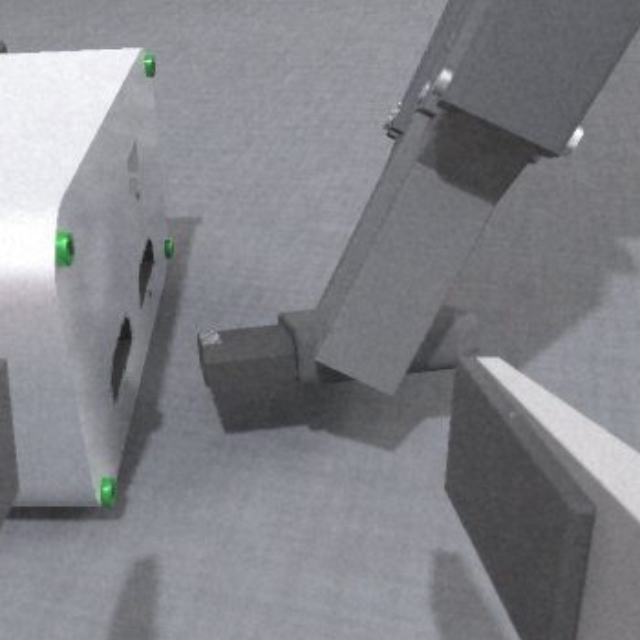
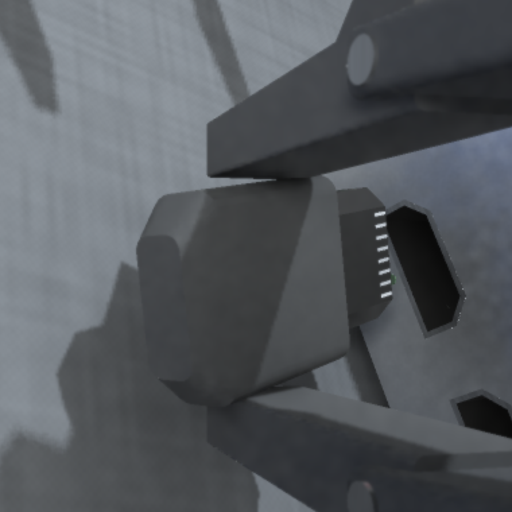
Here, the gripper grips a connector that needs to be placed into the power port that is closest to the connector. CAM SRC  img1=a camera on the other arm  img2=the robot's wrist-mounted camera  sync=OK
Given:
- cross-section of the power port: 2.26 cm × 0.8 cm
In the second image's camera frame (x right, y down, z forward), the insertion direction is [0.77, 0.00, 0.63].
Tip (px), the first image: [200, 357]
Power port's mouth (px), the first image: [121, 353]
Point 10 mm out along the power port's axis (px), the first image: [171, 353]
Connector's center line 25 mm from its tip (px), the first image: [326, 343]
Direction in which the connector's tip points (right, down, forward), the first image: [-0.99, 0.11, -0.05]
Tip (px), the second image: [368, 253]
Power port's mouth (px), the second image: [423, 264]
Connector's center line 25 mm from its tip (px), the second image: [285, 275]
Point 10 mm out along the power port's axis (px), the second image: [392, 263]
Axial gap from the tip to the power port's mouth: 0.0161 m
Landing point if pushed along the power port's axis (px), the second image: [419, 255]
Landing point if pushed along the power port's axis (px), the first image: [119, 358]
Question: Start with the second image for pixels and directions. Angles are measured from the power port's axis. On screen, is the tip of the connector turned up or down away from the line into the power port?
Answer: up
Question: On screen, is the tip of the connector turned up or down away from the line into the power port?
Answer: up
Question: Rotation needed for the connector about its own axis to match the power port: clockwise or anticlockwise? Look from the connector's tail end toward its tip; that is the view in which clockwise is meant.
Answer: Anticlockwise
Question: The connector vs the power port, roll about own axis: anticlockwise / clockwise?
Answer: Clockwise
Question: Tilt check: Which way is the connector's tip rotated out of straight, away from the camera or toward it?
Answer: The tip is rotated 4.8° away from the camera.
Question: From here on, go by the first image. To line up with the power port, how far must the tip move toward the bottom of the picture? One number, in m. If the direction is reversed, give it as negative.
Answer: -0.0009
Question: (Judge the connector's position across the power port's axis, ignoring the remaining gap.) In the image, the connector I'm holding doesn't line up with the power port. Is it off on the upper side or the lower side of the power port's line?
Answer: lower
